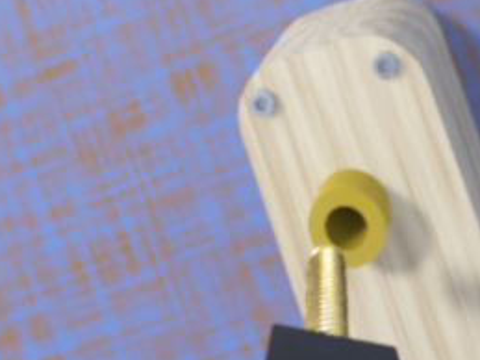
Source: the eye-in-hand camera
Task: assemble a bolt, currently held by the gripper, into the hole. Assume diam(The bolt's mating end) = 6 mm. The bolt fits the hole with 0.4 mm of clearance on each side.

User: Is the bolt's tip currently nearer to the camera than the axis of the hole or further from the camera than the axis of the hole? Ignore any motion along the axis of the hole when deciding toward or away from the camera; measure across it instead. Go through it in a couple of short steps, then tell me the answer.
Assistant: Tip at (327, 264), hole at (346, 228)
Gap along the axis ≈ 9.9 mm
Pushed straight in, it lands at (339, 230)
Its miss has a component of 5.0 px further from the camera
Scale that way ≈ 6.36 px/mm
Offset = 5.0 / 6.36 = 0.8 mm
=> further

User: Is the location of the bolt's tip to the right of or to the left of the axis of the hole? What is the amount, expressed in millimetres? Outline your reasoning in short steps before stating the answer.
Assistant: Tip at (327, 264), hole at (346, 228)
Gap along the axis ≈ 9.9 mm
Pushed straight in, it lands at (339, 230)
Its miss has a component of 5.9 px to the left
Scale that way ≈ 6.59 px/mm
Offset = 5.9 / 6.59 = 0.9 mm
=> left, 0.9 mm

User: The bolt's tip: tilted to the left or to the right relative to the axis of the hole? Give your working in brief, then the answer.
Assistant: Tip at (327, 264)
10 mm back along its center line: (326, 306)
If it were straight, that would be at (313, 303)
The difference has a component of 13.7 px to the right
At about 7.51 px/mm, that's 13.7 / 7.51 = 1.8 mm
Its back end leans asin(1.8 / 10) = 10° that way, so its tip points to the left
=> left

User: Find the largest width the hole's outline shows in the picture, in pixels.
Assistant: 46 px

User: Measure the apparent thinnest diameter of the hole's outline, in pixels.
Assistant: 42 px

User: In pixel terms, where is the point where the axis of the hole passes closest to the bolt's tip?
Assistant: (334, 261)

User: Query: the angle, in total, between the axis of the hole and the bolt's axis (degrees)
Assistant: 11 deg
